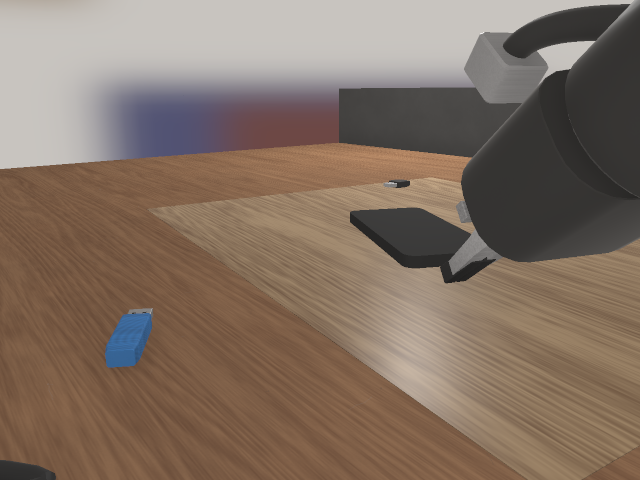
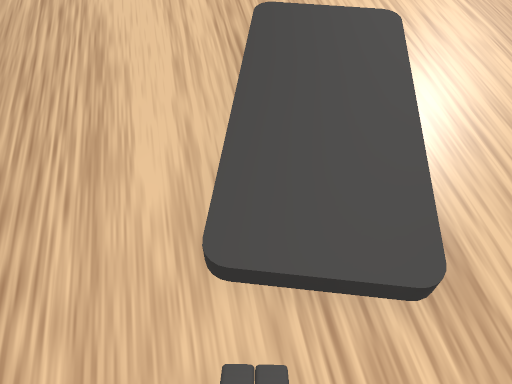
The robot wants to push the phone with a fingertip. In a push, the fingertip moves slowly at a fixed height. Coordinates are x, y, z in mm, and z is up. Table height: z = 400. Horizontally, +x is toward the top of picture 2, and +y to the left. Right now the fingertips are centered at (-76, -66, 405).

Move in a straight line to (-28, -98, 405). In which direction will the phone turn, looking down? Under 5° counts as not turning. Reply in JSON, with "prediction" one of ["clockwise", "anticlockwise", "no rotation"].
{"prediction": "anticlockwise"}
